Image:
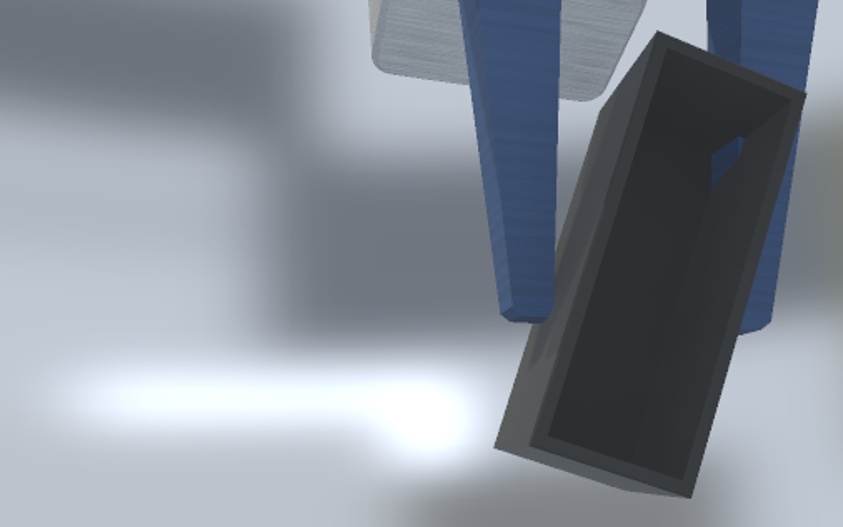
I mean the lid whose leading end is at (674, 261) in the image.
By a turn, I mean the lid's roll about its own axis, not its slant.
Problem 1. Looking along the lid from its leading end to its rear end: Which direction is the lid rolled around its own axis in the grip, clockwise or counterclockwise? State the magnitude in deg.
clockwise, 17 degrees

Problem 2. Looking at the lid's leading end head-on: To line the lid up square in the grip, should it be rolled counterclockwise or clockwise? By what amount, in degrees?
counterclockwise, 17 degrees

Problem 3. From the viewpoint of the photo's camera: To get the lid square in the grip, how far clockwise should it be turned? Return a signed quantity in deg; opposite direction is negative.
-17

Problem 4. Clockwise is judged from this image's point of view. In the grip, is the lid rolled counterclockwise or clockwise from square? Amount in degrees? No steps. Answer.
clockwise, 17 degrees
